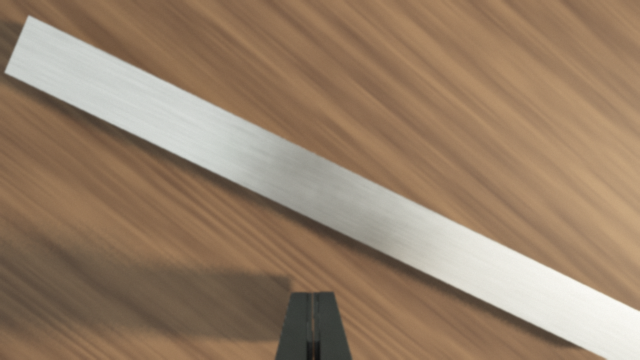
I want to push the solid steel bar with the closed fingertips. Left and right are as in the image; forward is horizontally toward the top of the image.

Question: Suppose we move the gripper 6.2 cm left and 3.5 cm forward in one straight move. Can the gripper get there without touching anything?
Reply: Yes.
